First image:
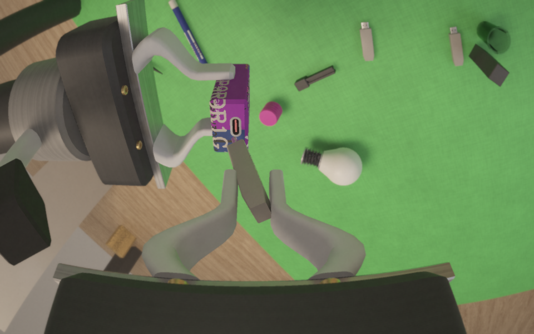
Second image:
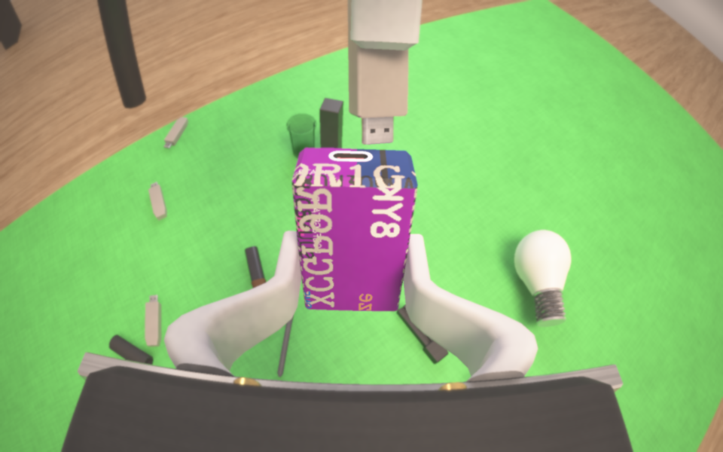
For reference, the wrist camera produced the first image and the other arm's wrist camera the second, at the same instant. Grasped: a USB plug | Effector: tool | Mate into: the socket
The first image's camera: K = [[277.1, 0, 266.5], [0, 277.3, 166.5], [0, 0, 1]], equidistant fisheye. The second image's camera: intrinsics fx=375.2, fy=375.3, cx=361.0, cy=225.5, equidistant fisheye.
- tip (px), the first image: (236, 143)
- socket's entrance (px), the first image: (235, 126)
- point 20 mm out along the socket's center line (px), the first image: (233, 154)
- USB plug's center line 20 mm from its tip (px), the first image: (246, 170)
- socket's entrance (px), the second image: (350, 156)
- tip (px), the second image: (377, 142)
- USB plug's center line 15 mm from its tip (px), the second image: (378, 81)
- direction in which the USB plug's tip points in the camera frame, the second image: [0.01, 0.90, 0.43]
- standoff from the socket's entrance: 4 mm
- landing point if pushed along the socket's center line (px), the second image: (376, 156)
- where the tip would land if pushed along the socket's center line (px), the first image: (236, 138)

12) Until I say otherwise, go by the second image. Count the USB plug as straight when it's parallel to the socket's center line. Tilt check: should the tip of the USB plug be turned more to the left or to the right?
left

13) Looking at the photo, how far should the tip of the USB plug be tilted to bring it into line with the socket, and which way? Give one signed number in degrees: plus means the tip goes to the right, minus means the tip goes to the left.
-2.5°

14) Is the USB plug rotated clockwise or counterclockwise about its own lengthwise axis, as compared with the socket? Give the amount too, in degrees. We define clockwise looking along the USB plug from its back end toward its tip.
19.0° counterclockwise

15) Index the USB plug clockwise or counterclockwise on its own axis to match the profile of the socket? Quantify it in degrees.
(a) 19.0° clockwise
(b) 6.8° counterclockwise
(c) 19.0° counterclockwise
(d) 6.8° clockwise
a

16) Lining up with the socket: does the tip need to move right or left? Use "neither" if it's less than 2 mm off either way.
left

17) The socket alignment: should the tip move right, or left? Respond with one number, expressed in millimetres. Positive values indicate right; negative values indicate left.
-7

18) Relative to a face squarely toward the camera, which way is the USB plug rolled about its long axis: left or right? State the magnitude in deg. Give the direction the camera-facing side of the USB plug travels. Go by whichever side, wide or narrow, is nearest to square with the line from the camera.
21.6° right

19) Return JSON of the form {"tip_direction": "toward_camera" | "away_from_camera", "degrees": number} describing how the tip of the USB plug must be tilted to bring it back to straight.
{"tip_direction": "away_from_camera", "degrees": 14.3}

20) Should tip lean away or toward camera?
away

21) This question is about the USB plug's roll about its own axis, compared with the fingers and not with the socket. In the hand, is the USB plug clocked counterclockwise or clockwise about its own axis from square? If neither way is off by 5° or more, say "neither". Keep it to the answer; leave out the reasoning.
counterclockwise

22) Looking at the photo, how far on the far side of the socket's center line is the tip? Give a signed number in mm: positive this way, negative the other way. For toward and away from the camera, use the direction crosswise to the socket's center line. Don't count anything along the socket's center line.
0
